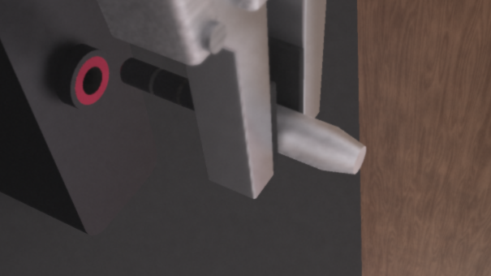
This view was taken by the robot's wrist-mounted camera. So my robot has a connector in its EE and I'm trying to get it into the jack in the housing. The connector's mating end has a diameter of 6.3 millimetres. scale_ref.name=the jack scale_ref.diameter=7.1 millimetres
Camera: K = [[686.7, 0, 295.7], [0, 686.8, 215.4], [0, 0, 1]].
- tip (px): (125, 69)
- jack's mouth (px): (92, 80)
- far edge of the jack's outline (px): (100, 83)
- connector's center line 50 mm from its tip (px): (314, 142)
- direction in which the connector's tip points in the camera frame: [-0.88, -0.38, 0.29]
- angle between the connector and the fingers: 90°
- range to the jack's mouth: 17.6 cm
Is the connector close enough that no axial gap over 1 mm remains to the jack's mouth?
no
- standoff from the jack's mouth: 8.5 mm
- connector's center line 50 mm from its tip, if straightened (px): (314, 142)
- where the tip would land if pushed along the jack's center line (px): (97, 58)
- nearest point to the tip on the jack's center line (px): (120, 92)
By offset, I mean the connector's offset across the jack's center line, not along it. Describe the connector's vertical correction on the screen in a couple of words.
Move it down
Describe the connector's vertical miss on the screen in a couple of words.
Too far up
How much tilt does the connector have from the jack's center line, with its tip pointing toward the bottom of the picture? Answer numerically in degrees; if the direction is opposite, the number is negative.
0
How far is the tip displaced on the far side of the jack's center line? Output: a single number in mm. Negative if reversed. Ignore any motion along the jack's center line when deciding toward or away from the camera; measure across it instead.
-1.3
